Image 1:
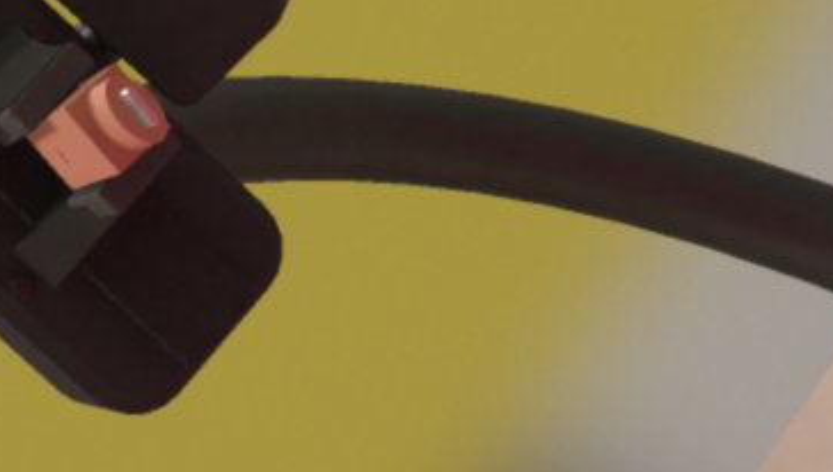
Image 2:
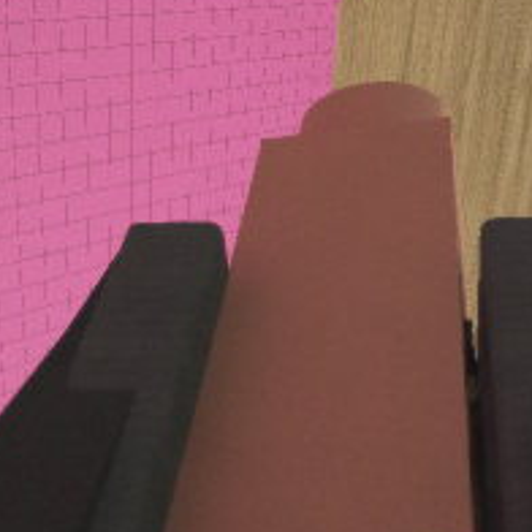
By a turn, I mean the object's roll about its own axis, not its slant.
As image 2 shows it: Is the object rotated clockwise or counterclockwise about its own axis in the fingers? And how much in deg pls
counterclockwise, 6 deg
